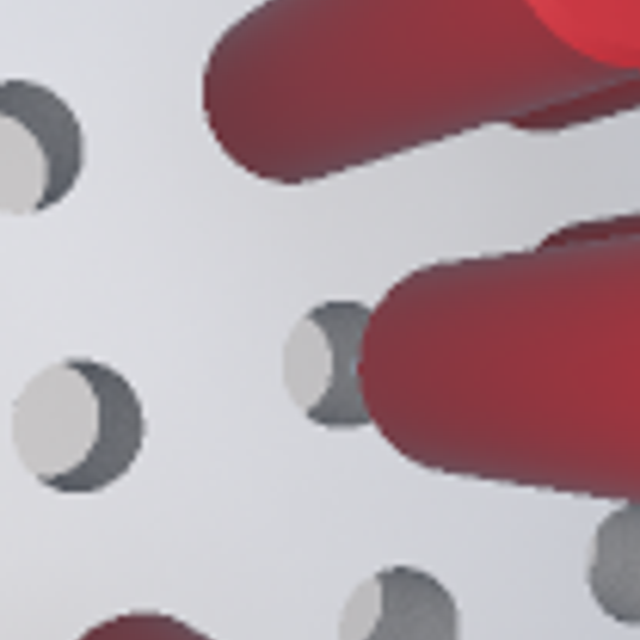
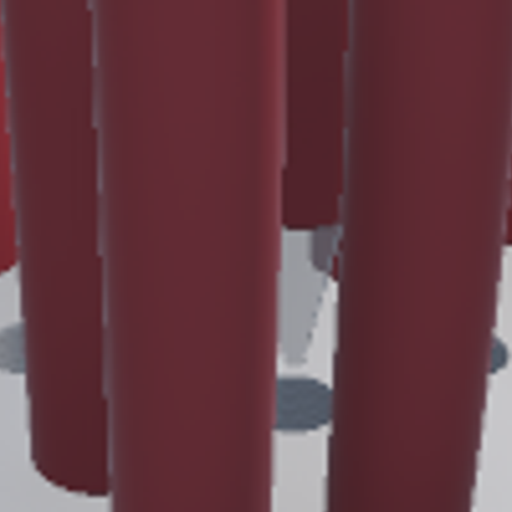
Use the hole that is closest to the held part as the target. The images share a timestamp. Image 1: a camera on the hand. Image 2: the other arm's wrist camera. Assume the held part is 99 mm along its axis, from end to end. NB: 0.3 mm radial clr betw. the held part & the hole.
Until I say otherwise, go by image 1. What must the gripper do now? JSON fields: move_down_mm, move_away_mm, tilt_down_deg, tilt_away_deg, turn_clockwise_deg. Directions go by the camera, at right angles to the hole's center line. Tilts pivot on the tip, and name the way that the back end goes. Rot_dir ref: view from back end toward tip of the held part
{"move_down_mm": -0.1, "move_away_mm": 0.1, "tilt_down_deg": 0, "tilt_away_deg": 0, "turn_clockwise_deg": 0}
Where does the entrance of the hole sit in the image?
(343, 364)
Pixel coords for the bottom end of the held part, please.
(363, 365)
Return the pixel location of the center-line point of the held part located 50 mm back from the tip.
(595, 368)
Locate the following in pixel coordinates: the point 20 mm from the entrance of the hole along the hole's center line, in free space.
(413, 365)
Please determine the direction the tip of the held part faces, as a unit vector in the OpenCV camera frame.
[-0.26, 0.03, 0.96]
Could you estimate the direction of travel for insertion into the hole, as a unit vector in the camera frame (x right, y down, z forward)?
[-0.26, 0.03, 0.97]
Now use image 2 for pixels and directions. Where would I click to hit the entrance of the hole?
(291, 403)
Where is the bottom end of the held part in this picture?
(294, 361)
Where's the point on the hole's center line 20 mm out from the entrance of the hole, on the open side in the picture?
(297, 271)
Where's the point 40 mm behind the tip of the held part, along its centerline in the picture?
(302, 73)
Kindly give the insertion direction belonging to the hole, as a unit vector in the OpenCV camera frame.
[0.06, 0.89, 0.45]
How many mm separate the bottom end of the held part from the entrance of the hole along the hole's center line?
7 mm
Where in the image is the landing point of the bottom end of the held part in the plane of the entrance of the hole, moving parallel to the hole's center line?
(292, 402)
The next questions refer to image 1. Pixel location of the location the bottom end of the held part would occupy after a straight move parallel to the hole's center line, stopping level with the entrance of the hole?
(342, 365)
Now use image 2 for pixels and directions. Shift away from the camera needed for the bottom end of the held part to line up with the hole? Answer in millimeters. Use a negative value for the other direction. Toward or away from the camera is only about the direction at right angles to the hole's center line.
0
